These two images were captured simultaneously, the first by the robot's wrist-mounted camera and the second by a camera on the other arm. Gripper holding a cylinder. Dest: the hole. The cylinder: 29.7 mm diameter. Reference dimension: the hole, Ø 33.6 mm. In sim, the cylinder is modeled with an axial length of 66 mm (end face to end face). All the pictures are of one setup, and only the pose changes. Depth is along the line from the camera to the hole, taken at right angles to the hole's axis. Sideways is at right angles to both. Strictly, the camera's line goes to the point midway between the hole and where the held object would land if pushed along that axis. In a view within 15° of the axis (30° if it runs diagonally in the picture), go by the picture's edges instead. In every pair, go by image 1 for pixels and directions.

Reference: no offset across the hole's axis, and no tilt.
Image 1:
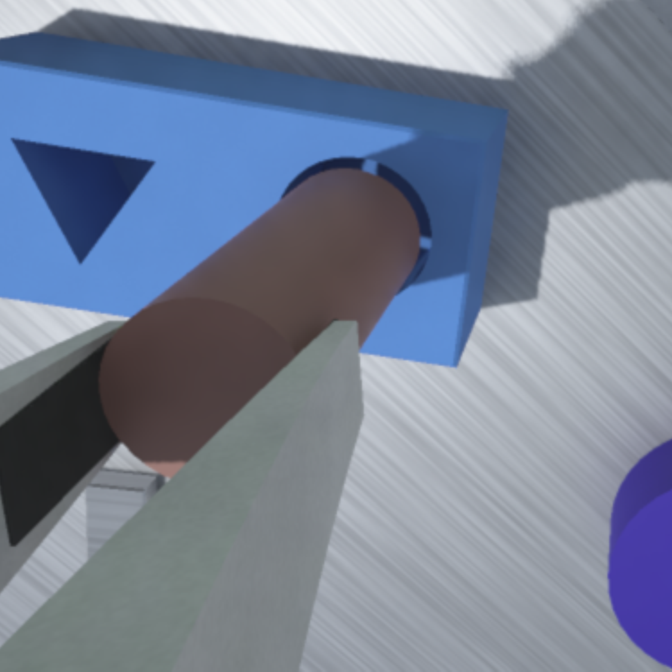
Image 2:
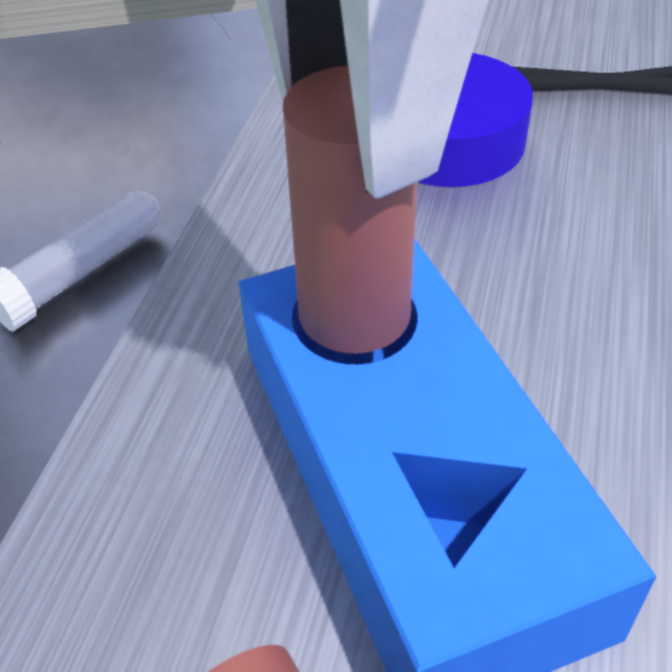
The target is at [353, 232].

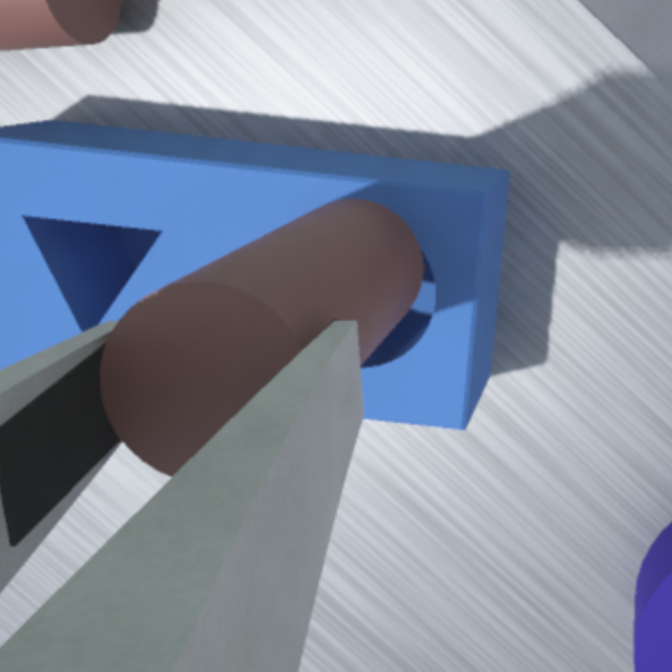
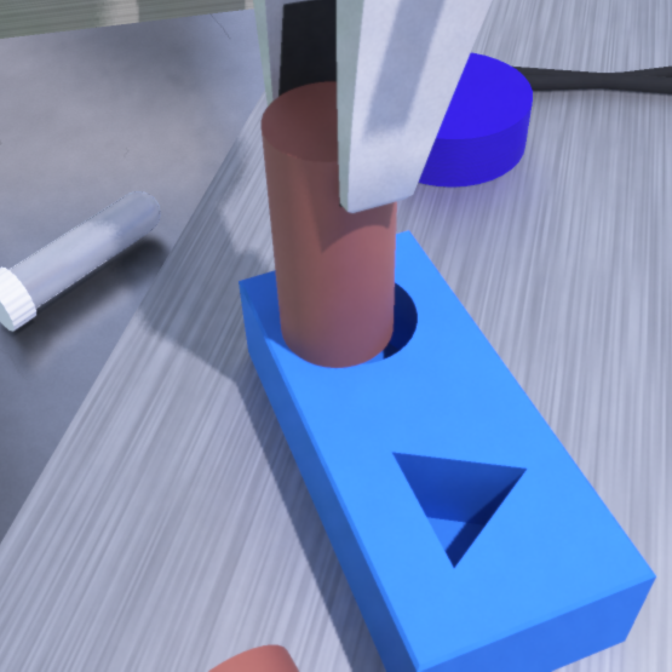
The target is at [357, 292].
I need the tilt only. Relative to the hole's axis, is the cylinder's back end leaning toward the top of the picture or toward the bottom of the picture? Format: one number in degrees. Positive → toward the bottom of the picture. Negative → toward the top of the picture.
0.0
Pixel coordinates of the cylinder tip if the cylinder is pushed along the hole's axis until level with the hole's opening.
[354, 266]
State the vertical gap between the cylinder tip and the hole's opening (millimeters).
0.2 mm

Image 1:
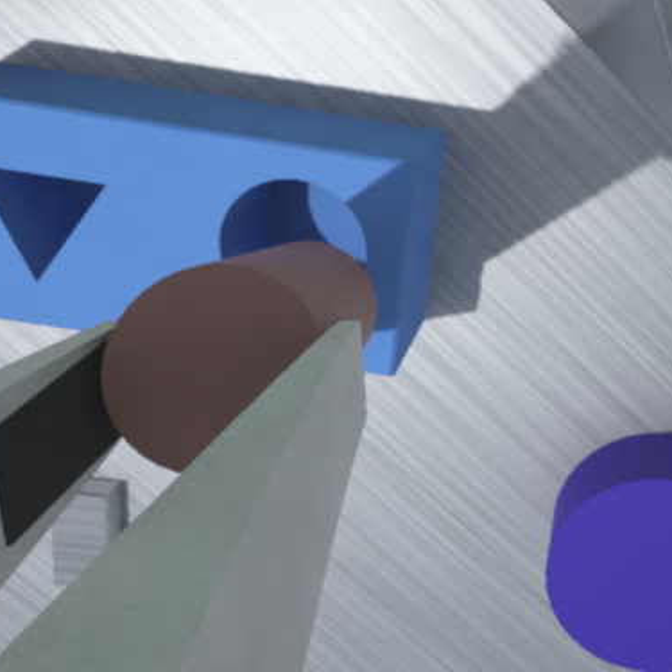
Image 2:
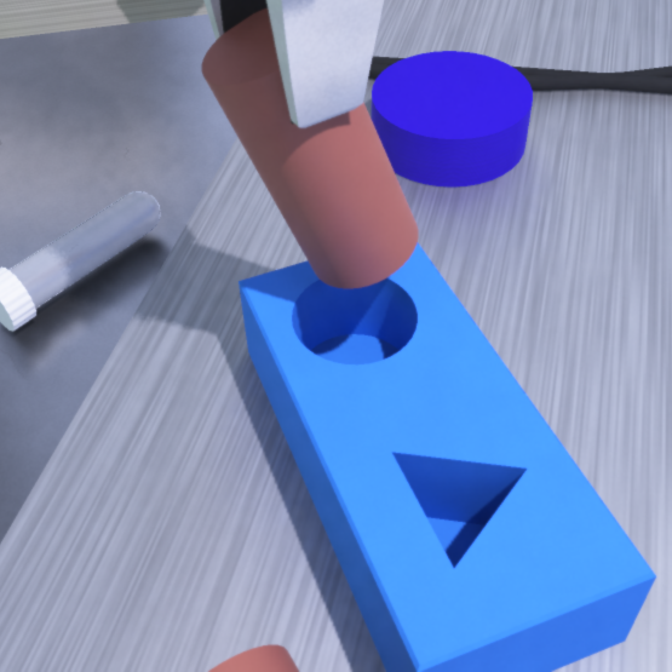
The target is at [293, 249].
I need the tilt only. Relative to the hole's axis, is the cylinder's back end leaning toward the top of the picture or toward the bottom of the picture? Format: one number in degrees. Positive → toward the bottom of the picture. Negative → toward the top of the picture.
-16.7
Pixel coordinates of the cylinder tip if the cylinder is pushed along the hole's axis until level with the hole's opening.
[329, 282]
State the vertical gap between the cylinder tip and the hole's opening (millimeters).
15.5 mm

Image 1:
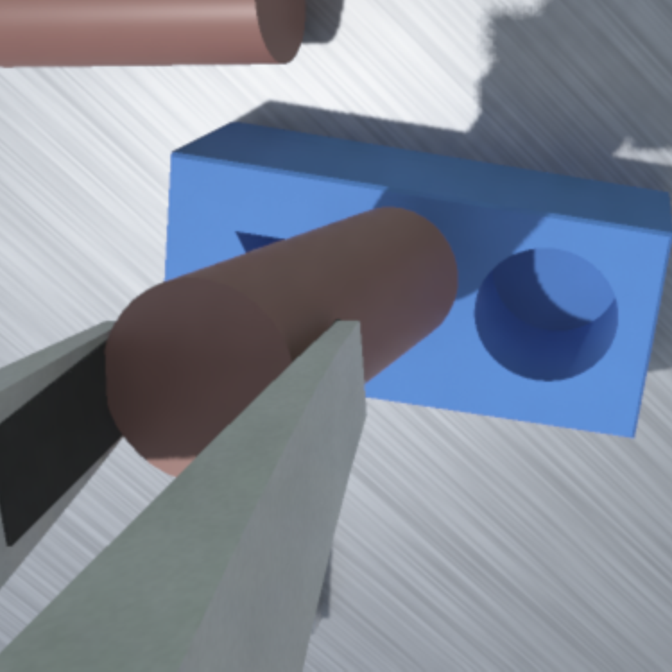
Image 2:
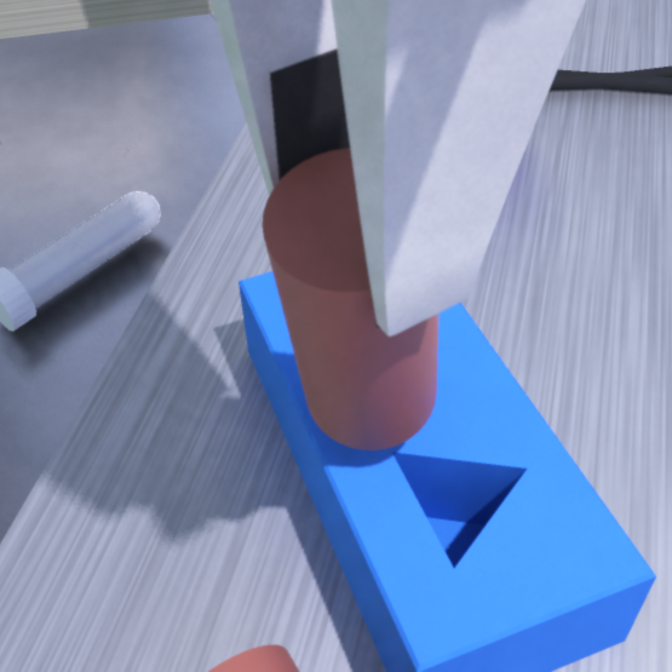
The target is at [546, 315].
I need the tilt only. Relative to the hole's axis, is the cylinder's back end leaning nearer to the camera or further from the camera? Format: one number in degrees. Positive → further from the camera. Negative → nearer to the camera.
-5.0
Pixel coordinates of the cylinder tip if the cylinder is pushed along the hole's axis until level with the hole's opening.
[407, 252]
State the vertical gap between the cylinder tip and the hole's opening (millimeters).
14.0 mm

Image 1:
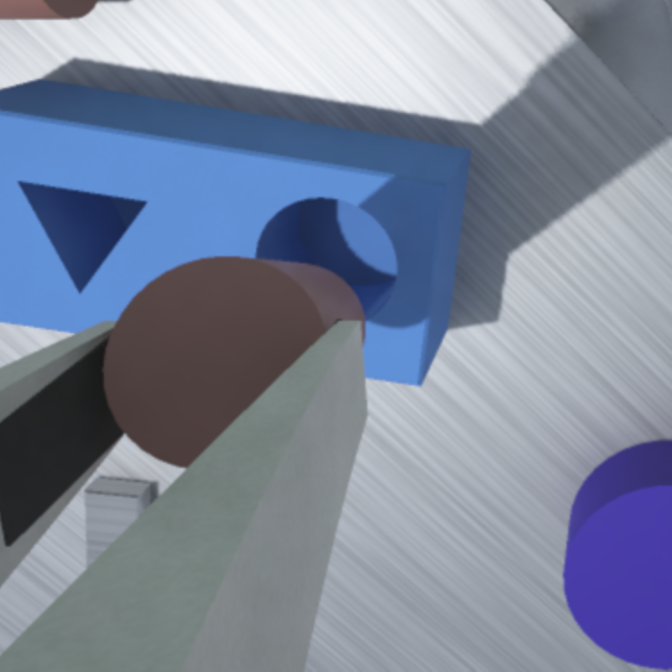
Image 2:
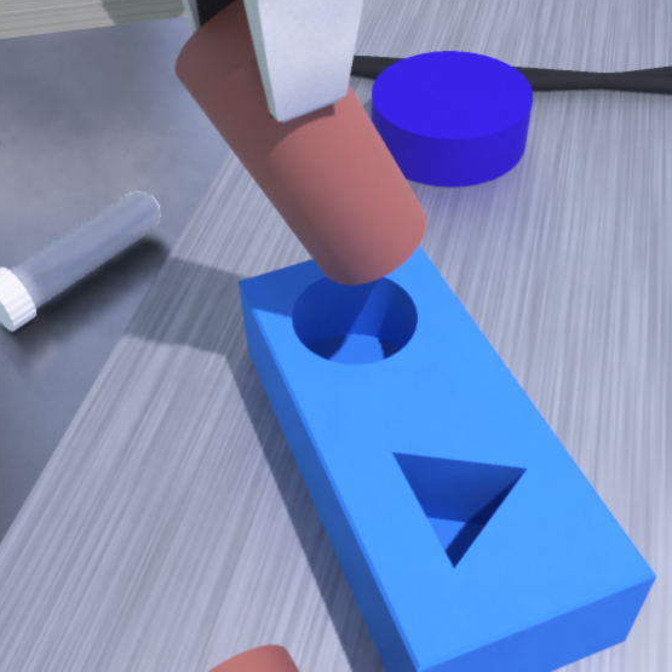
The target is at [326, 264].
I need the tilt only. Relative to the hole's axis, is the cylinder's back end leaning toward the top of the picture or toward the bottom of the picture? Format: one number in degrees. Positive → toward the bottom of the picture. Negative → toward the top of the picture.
-22.0
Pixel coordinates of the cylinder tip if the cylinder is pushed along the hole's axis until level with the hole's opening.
[331, 287]
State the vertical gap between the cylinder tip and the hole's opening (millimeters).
24.8 mm

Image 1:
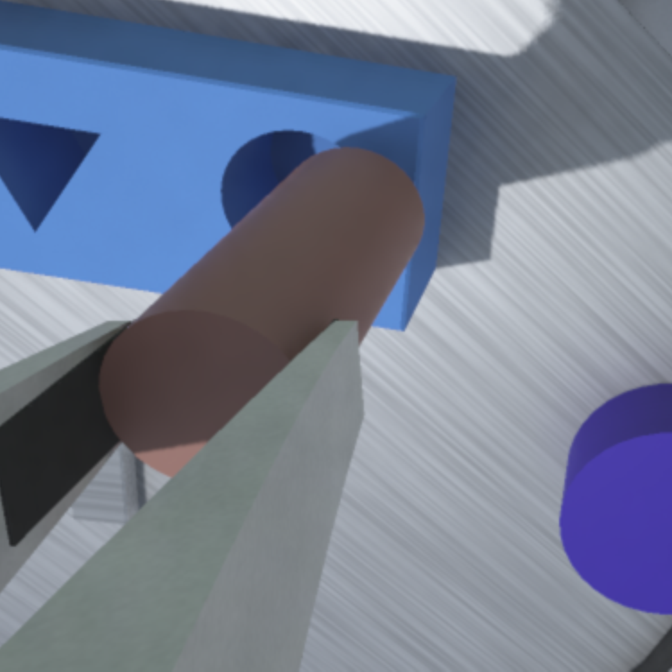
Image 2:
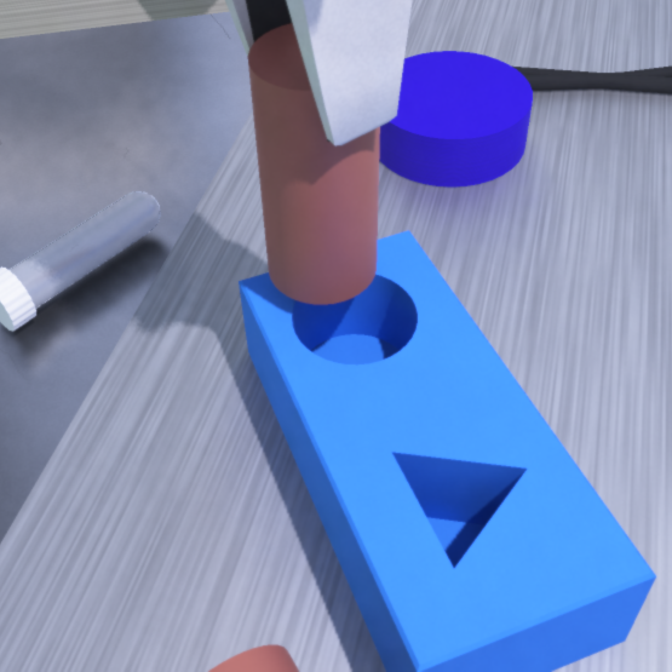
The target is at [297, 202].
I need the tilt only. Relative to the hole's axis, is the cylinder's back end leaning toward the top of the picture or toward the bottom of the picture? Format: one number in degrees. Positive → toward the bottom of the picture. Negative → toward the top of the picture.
0.3
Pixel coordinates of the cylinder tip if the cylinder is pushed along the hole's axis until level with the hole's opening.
[364, 200]
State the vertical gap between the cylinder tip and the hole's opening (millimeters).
7.4 mm
